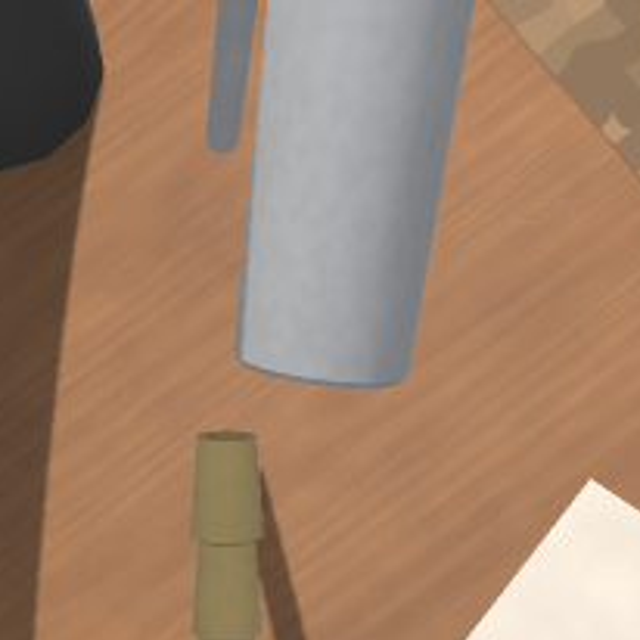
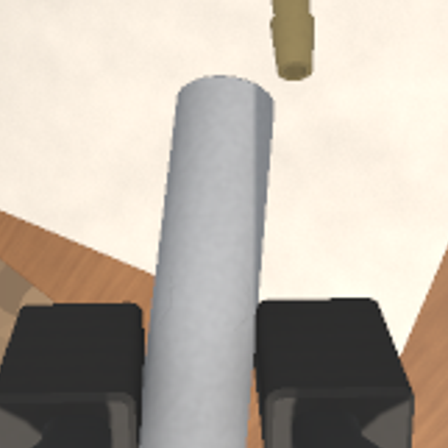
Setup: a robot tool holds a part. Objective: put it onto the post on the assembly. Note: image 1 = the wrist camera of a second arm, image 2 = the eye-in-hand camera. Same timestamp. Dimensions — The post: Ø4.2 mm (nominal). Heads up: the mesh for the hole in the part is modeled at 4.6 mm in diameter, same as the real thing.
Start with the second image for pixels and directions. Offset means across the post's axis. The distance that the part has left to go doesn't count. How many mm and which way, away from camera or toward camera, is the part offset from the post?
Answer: 2.2 mm toward the camera.

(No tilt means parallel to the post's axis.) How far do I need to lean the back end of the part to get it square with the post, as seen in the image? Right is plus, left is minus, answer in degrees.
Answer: 7°

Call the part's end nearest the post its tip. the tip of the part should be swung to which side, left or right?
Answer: left

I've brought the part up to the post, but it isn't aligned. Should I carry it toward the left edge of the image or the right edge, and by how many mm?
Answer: The right edge, 6.4 mm
